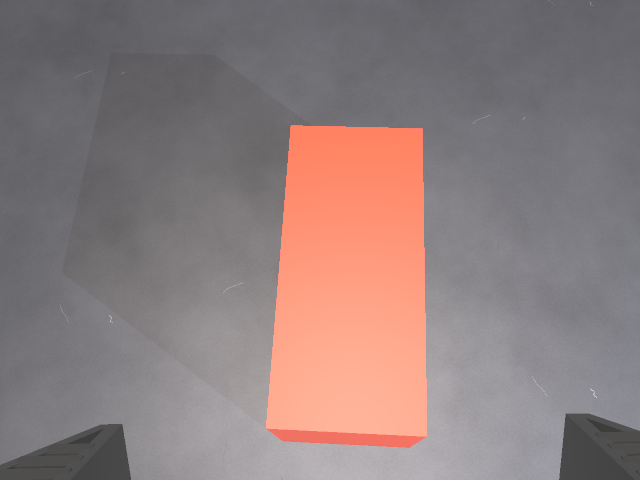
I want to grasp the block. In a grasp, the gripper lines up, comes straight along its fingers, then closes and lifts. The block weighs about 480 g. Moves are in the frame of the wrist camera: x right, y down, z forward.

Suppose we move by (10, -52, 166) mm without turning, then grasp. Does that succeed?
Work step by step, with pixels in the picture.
Open fingertips: (267, 211) and (433, 206)
Their height above the table: 56 mm
Way in: clear.
The fingers overlap it by 22 mm from their tips.
Width at the pads: 61 mm
Once gripped, the pads press on it about 5° from head-on.
Weight: about 480 g
Center of mass: (350, 289)
The pads can hold that.
Answer: Yes.

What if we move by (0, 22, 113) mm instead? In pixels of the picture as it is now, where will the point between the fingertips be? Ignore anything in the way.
(331, 407)

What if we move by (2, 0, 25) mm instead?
(346, 420)
